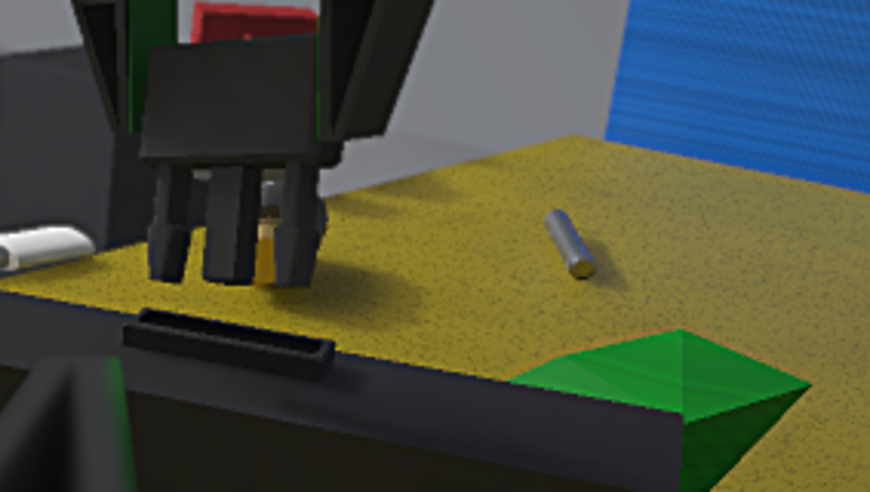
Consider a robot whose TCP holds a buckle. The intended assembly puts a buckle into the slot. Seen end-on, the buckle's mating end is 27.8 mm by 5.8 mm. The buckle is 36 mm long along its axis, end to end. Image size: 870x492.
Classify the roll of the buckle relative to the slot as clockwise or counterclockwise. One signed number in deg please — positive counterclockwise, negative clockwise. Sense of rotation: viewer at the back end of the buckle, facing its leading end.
-19
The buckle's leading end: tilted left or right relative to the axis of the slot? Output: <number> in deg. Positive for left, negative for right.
-1
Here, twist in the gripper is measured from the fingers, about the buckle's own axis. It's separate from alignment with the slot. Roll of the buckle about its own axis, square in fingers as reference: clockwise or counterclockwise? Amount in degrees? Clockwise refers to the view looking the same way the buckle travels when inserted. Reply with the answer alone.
0 deg
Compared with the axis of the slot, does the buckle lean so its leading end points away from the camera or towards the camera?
towards
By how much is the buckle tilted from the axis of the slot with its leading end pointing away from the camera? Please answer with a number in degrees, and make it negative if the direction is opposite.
-21
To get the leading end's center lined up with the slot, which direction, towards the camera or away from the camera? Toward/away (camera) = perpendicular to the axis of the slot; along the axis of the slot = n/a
away
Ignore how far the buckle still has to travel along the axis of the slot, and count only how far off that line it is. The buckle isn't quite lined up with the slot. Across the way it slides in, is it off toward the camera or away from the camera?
toward
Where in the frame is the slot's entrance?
(229, 331)
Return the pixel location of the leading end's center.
(227, 283)
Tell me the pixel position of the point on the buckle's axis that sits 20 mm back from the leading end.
(238, 149)
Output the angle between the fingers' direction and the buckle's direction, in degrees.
14
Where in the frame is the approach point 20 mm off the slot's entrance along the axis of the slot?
(243, 208)
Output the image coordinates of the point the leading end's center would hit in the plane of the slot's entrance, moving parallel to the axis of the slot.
(219, 354)
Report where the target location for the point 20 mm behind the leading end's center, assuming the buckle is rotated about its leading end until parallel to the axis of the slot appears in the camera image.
(241, 151)
